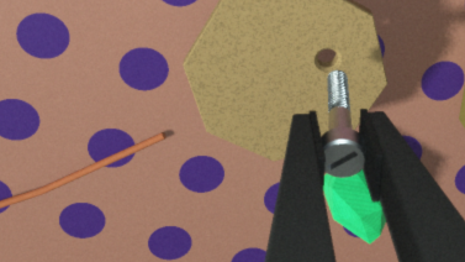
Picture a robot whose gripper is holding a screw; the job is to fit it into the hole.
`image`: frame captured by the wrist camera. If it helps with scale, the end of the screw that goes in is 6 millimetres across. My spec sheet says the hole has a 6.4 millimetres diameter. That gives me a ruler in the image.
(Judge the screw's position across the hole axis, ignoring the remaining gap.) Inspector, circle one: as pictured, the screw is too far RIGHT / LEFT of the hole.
Right

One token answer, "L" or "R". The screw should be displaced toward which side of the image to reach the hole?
L

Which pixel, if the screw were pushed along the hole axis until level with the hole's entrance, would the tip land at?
(332, 60)

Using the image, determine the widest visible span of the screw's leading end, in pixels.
20 px

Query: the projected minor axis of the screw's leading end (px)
17 px

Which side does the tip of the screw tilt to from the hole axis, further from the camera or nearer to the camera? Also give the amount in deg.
Nearer, 2°

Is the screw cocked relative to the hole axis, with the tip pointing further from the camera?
No

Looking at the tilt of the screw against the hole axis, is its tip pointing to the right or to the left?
Right

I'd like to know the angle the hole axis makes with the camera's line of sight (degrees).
29°

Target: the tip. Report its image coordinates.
(337, 78)

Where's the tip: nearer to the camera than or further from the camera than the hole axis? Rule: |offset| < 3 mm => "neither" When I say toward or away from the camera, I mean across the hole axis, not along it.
neither
